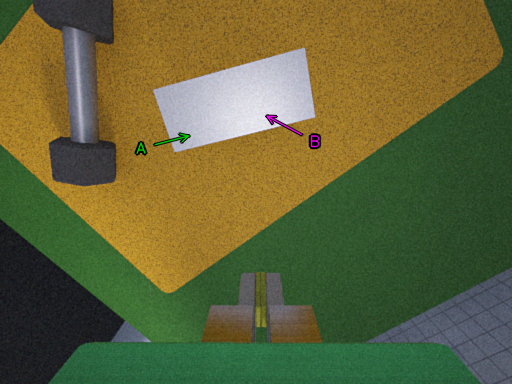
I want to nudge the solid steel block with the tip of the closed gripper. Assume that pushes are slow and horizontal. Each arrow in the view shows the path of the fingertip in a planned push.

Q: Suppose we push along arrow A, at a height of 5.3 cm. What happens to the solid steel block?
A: It slides along with almost no turn.
